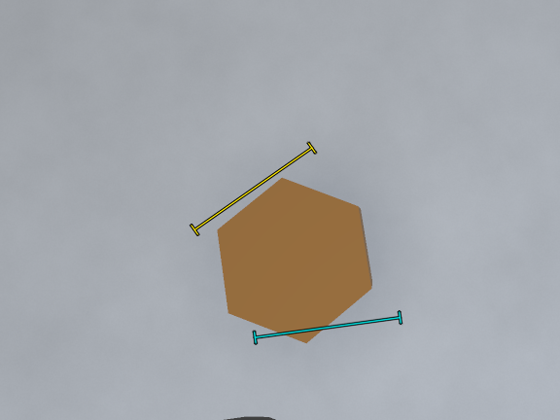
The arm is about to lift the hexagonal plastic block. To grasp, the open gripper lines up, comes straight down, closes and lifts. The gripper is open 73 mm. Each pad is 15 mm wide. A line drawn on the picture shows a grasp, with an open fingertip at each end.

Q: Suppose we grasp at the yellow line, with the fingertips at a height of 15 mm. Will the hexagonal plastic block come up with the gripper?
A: No.
